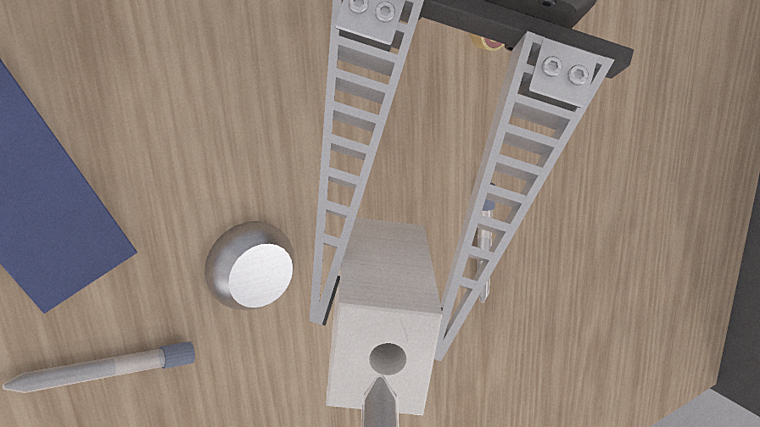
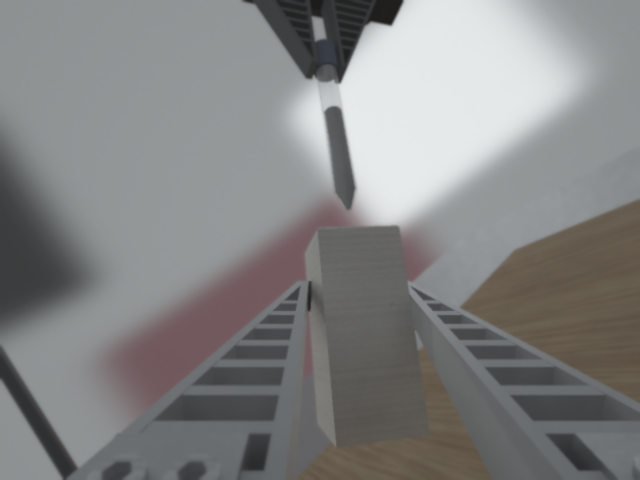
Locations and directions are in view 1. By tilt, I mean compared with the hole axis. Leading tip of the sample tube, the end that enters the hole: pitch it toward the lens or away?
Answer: Away

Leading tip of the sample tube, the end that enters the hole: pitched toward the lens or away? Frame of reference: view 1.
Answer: Toward the lens

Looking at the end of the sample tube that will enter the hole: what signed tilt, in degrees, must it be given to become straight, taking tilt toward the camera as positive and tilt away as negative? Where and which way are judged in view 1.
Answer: -8°

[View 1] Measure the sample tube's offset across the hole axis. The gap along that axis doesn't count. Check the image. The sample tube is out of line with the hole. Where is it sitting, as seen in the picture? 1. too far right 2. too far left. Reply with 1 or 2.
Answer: 2

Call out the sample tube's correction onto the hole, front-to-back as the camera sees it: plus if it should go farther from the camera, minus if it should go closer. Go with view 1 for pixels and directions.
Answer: +1.5 mm

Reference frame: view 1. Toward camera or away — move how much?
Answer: 1.5 mm away from the camera.
